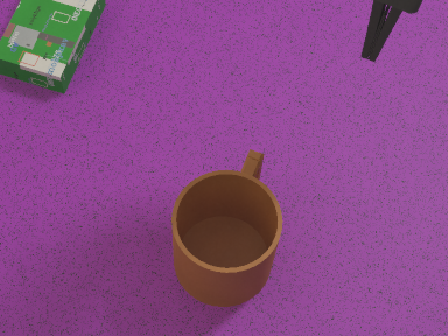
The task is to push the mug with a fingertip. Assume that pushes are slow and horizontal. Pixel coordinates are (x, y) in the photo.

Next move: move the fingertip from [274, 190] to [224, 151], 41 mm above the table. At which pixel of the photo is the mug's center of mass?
[227, 237]

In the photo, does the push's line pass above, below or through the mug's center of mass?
Above it

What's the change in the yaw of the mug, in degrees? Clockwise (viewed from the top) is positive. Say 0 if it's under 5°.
-29
